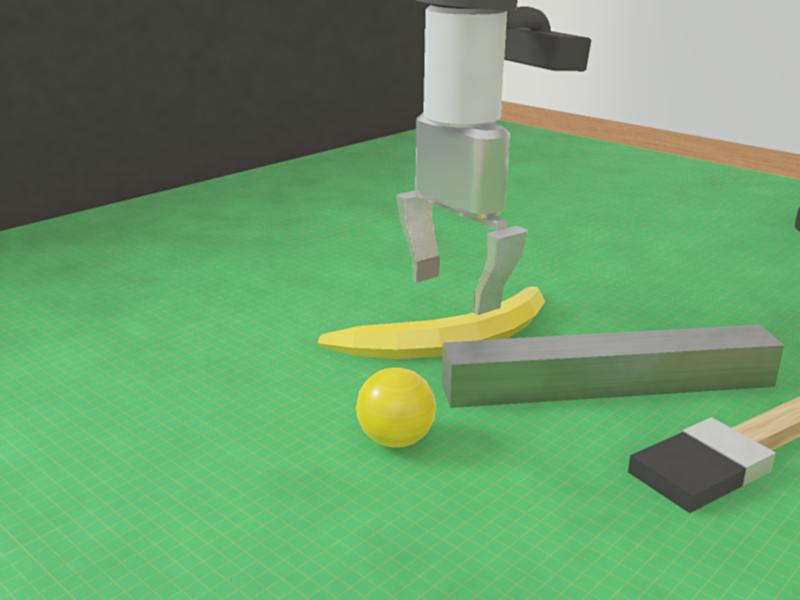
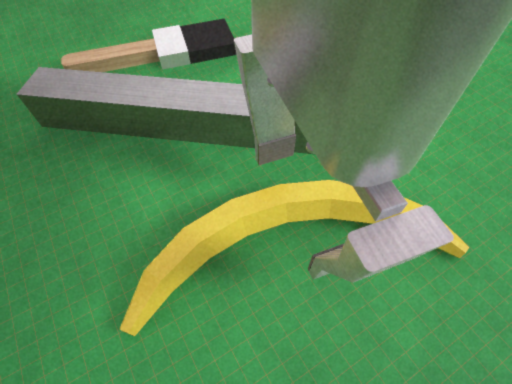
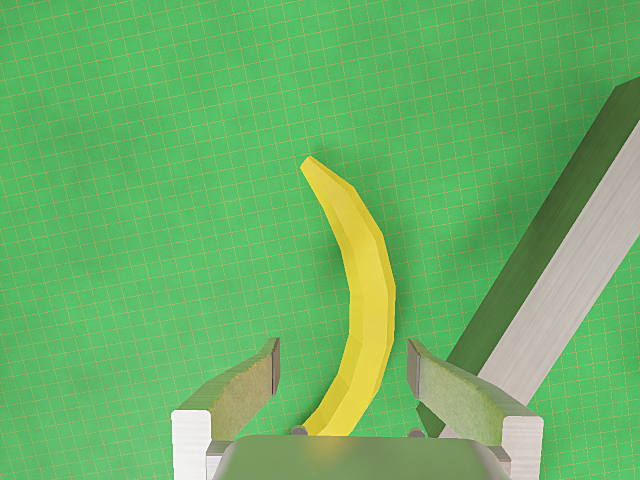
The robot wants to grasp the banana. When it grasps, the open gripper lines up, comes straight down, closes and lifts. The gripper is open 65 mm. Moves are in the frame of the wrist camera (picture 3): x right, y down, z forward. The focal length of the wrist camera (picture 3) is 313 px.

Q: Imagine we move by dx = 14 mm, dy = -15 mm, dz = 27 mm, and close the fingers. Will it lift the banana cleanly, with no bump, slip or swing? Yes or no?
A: Yes

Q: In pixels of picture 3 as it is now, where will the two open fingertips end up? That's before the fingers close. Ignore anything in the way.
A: (309, 315) and (418, 317)

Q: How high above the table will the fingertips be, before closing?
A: 8 mm
